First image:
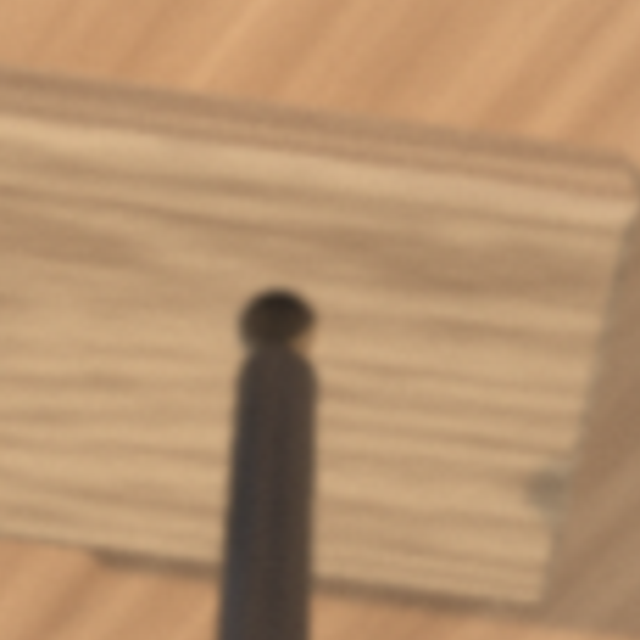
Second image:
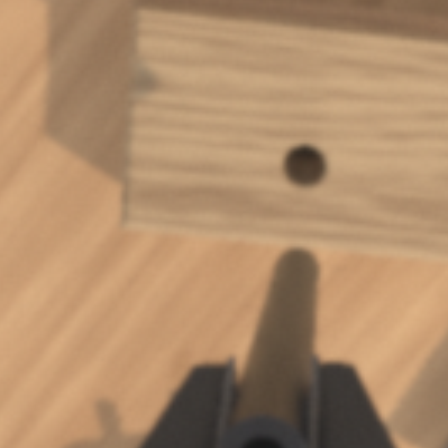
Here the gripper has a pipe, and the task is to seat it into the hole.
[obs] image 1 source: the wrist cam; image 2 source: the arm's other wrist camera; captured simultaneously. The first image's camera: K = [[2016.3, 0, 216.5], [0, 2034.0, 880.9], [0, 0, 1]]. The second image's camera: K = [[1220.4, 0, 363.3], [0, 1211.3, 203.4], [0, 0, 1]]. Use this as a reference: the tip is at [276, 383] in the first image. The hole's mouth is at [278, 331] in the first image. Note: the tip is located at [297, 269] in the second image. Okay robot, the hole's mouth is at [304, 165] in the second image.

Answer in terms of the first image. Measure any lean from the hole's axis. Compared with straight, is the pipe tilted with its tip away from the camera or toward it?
It's tilted with its tip toward the camera.
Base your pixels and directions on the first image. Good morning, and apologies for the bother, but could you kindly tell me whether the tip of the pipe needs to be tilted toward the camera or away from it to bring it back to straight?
Away
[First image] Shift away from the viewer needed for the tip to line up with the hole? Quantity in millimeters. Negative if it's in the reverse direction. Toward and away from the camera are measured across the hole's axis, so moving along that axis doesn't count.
8.7
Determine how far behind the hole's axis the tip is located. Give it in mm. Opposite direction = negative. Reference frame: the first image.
-8.7
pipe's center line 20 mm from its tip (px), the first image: [270, 503]
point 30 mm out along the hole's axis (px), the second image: [300, 209]
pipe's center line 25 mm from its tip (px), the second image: [293, 291]
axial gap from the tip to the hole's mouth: 40.8 mm
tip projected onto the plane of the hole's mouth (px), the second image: [303, 202]
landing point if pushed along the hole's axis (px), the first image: [283, 259]
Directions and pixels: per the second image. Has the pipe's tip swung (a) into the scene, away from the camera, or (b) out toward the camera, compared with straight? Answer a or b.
a
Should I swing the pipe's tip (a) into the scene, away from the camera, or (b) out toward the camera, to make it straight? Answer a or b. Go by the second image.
b
